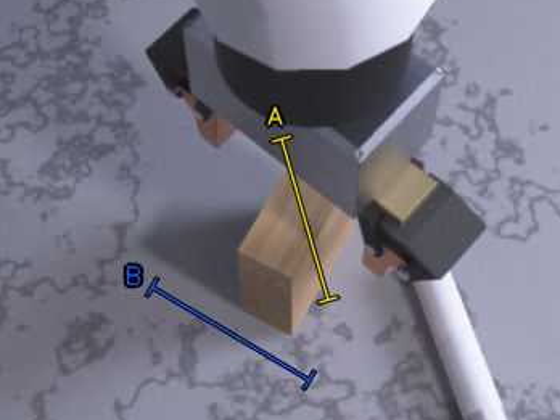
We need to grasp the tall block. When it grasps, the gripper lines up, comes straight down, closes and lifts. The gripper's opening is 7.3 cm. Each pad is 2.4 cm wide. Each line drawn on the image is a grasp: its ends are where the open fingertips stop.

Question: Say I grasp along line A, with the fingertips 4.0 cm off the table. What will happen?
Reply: It's held firmly, and lifts cleanly.
